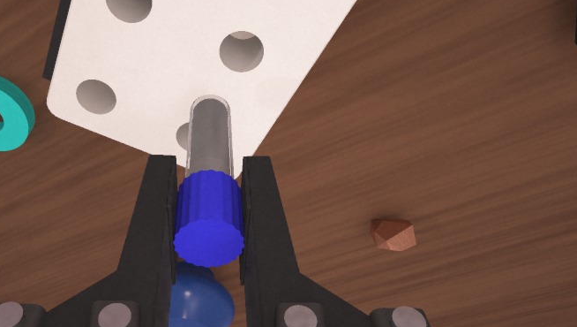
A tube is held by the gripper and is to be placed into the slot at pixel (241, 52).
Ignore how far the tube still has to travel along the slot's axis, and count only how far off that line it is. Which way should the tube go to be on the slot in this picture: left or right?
right

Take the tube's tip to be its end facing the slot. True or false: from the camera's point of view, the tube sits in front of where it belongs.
False

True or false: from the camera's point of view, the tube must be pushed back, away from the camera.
False

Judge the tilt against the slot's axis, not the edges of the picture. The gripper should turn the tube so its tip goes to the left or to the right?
So the tip goes to the right.

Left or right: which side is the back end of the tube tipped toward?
Right

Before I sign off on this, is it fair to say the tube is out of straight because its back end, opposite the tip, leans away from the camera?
No

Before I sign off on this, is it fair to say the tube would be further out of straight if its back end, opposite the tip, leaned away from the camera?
No

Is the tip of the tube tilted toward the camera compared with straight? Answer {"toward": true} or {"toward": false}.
{"toward": false}
